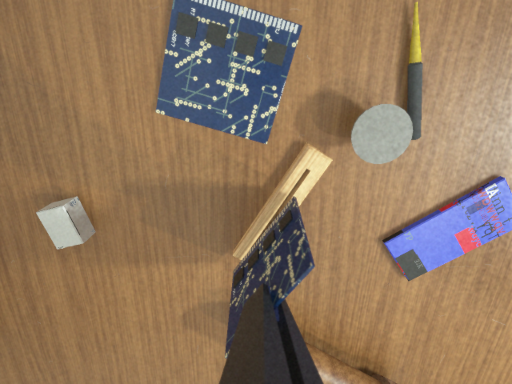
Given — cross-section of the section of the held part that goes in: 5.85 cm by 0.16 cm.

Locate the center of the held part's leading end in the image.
(263, 235)

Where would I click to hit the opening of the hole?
(277, 213)

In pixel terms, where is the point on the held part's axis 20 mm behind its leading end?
(263, 257)

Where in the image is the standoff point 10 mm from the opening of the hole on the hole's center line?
(278, 222)

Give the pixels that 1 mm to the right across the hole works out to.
1.8

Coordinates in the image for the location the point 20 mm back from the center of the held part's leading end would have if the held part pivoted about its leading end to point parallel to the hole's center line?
(262, 255)

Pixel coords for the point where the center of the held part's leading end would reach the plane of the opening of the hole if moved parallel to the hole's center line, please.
(263, 233)

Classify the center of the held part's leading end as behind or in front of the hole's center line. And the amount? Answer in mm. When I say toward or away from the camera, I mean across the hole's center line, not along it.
behind, 12 mm

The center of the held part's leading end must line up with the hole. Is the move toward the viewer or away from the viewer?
toward

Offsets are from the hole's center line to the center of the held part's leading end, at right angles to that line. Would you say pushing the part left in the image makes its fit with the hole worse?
Yes

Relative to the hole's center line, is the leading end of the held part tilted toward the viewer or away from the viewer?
toward

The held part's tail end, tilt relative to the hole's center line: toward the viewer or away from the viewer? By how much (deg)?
away, 4 degrees

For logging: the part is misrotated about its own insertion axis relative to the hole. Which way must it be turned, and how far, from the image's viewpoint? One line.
counterclockwise 3 degrees

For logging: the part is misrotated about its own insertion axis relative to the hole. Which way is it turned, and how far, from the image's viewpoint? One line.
clockwise 3 degrees

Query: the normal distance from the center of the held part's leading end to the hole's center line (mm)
15 mm
